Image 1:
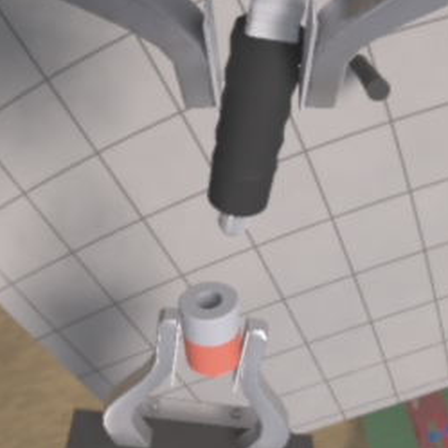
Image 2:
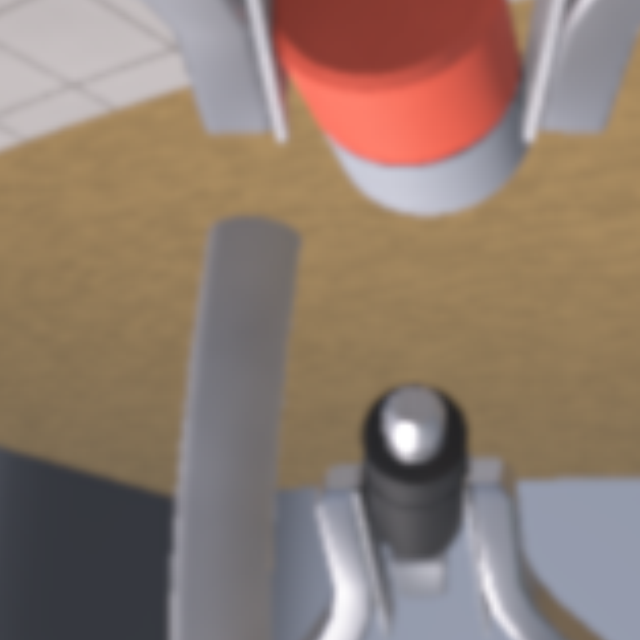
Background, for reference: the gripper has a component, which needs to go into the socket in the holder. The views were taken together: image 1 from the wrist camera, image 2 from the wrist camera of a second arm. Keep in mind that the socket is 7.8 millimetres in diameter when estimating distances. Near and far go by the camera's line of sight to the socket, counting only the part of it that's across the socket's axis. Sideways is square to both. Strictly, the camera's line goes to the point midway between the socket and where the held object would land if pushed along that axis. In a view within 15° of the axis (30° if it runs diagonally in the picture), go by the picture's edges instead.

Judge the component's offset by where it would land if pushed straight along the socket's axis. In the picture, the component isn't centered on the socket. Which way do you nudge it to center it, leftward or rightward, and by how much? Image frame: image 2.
Rightward, 14.9 mm
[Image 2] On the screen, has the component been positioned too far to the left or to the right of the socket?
It has been positioned too far to the left.
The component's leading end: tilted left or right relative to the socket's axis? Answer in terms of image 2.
Right
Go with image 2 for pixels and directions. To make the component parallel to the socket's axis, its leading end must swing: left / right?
Left
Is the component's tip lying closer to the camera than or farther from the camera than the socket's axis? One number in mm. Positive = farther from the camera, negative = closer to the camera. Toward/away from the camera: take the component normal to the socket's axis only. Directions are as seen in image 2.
-11.4
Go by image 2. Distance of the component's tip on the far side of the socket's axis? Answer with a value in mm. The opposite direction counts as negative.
-11.4
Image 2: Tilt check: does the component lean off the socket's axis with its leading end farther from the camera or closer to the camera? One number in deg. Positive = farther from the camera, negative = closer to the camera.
1
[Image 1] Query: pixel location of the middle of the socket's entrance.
x=208, y=299
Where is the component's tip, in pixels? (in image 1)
x=232, y=229
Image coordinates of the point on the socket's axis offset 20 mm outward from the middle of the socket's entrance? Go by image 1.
x=203, y=243
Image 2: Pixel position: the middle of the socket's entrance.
x=435, y=127
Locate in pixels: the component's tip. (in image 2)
x=413, y=407
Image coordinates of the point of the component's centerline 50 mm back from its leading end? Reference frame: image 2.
x=418, y=524
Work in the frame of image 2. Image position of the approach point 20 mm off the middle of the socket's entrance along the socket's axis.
x=467, y=212
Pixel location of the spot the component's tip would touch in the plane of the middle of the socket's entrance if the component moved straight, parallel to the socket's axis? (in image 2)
x=337, y=307
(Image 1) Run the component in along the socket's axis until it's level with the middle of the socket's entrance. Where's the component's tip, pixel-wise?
x=236, y=341
